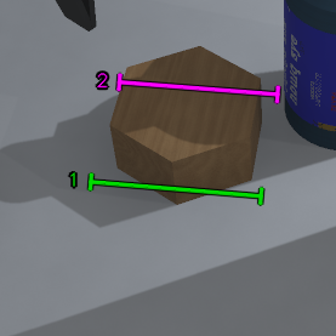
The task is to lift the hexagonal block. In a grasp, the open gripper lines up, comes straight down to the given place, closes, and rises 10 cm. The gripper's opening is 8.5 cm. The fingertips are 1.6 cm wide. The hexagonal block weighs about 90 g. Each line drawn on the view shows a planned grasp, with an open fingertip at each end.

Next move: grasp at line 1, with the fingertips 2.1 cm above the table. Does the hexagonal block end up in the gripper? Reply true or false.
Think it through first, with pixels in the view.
Open fingertips: (90, 181) and (260, 196)
Way in: clear.
The fingers overlap it by 1.3 cm from their tips.
They meet a corner or a slope.
That's too steep for friction to hold.
Answer: false
